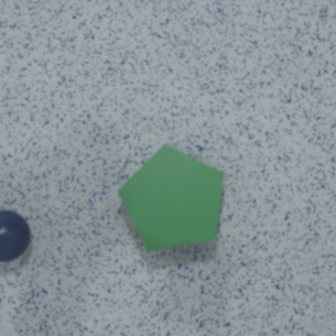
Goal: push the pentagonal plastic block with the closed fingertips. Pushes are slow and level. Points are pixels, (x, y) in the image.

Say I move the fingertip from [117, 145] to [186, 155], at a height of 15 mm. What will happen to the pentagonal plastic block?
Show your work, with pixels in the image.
In the image, it goes mostly right.
The center of mass is at [174, 201].
The push's line passes above the center of mass.
Pushing right, above the center of mass, turns it clockwise.
Answer: It slides, and turns clockwise by about 35° (seen from above).
